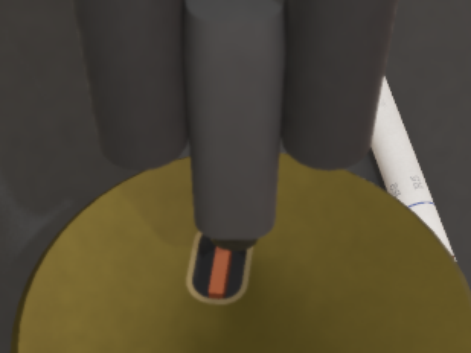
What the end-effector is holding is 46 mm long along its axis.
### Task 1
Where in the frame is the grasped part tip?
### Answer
(234, 216)
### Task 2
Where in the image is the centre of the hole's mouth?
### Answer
(220, 262)
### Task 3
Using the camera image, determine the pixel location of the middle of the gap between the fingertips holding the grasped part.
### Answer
(234, 121)
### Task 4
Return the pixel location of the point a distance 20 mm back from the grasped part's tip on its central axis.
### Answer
(234, 127)
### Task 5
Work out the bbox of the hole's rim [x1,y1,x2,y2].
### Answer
[192, 226, 247, 299]
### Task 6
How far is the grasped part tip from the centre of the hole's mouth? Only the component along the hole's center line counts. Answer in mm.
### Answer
8.1 mm
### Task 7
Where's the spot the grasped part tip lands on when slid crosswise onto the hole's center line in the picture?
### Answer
(219, 232)
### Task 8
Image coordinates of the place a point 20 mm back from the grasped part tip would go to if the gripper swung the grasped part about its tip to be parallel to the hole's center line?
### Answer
(234, 127)
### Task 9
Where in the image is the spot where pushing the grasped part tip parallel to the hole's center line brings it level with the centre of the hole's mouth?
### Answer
(234, 246)
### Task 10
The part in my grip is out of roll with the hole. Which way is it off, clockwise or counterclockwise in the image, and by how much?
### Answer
Counterclockwise, by 7°.
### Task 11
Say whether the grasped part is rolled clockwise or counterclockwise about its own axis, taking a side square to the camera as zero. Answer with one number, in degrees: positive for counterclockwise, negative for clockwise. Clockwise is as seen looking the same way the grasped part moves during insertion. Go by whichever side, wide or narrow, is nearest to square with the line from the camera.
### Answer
0
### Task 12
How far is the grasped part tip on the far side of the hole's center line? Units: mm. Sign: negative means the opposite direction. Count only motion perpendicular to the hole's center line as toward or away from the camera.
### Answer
+3.0
